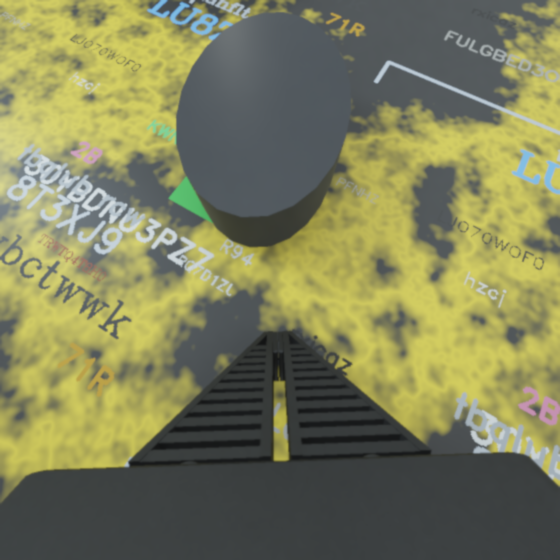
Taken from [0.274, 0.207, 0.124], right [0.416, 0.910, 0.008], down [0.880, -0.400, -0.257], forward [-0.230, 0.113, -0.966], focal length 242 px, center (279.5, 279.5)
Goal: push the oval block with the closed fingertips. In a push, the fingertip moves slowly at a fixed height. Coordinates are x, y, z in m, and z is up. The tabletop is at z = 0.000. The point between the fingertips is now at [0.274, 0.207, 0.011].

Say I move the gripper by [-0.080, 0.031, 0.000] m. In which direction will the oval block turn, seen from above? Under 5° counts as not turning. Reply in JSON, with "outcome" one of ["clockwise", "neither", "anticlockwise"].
{"outcome": "neither"}
